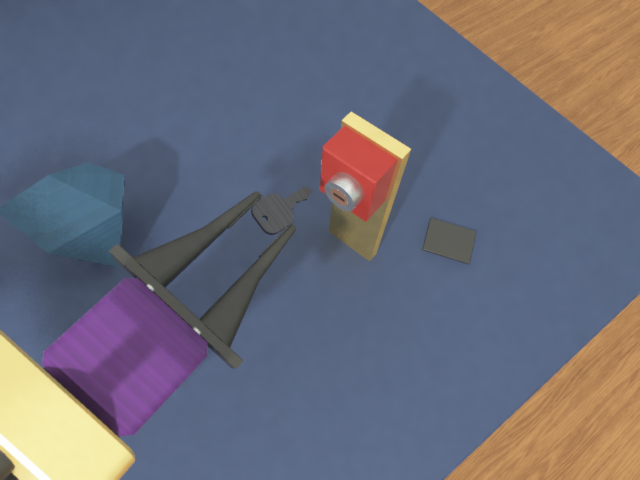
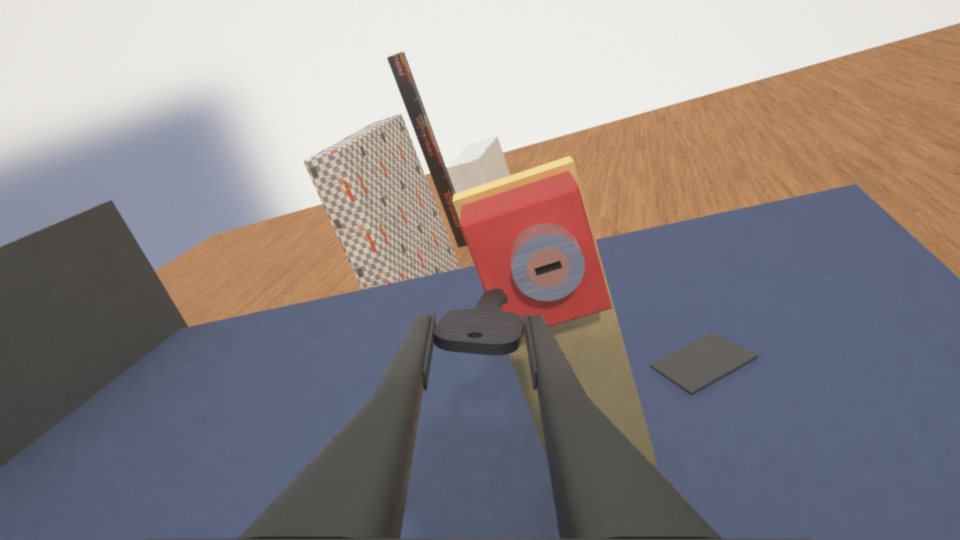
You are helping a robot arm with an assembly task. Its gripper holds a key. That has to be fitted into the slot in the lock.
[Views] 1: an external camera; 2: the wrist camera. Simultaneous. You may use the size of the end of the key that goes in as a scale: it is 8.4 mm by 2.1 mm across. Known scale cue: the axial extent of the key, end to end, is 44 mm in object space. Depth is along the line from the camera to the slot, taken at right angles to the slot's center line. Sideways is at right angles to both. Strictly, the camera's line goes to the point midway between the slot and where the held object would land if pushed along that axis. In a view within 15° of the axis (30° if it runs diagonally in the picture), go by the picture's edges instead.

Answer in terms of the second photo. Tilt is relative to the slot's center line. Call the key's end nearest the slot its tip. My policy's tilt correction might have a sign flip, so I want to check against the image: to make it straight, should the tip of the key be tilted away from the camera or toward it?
The tip should be tilted toward the camera.

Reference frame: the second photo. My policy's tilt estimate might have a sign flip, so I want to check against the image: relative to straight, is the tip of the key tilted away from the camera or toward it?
The tip is tilted away from the camera.

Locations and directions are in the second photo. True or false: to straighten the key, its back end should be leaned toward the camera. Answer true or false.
false

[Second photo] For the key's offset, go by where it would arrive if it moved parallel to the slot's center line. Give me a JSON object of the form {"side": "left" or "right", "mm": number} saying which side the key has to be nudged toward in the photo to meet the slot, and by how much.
{"side": "right", "mm": 18}

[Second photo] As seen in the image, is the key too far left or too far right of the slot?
Too far left

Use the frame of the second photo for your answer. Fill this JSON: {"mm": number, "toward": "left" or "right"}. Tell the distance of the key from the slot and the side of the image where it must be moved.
{"mm": 18, "toward": "right"}

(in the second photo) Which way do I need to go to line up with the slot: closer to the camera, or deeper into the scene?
Closer to the camera.

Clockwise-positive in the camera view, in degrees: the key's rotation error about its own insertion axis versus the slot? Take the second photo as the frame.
19°

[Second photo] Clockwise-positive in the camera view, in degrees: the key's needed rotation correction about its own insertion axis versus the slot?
-19°

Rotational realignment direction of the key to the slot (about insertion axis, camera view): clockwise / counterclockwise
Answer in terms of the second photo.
counterclockwise

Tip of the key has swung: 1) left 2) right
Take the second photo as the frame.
2
